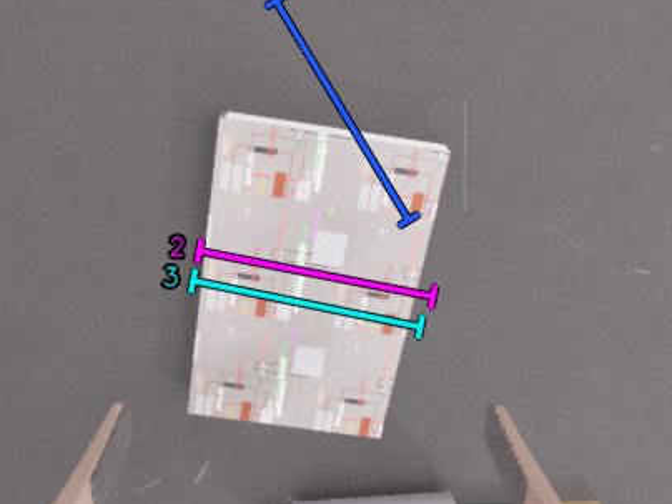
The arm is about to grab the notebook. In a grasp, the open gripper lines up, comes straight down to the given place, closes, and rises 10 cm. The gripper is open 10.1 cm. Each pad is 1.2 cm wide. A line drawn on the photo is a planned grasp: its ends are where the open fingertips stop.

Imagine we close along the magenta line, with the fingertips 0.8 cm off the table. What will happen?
It's held firmly, and lifts cleanly.
